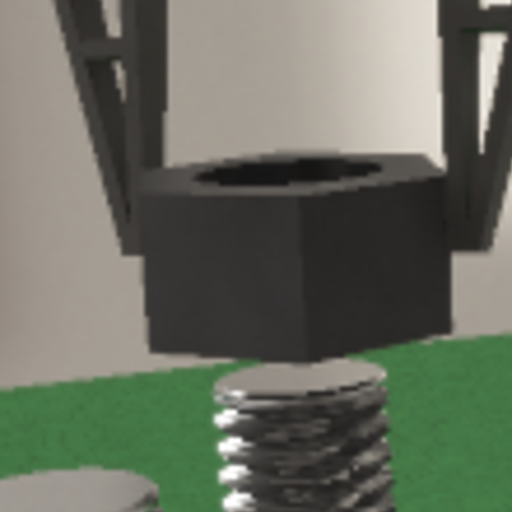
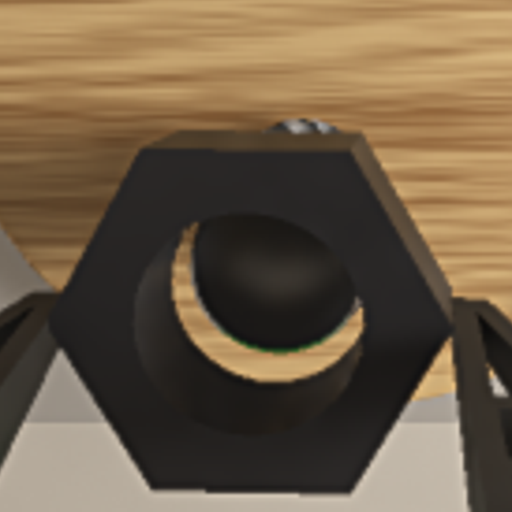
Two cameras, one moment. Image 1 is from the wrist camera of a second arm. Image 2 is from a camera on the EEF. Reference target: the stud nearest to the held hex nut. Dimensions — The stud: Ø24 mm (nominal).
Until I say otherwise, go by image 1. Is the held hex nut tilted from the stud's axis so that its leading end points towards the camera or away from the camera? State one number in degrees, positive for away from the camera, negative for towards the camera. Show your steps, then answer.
If it were straight, the held hex nut would be seen about 80° from end-on
It's seen about 77° from end-on
Its tail end leans 80 - 77 = 3° towards the camera, so its leading end points away from the camera
Final answer: 3
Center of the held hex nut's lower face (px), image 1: (296, 324)
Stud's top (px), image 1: (299, 375)
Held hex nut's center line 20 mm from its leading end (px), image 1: (288, 174)
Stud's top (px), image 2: (277, 271)
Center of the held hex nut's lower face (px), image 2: (272, 285)
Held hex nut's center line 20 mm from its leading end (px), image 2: (248, 325)
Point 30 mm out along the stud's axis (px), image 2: (257, 341)
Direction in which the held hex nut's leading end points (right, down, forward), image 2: [0.04, -0.20, 0.98]
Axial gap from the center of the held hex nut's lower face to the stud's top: 7.0 mm
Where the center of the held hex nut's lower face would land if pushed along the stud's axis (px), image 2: (276, 271)
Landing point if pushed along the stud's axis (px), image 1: (300, 375)
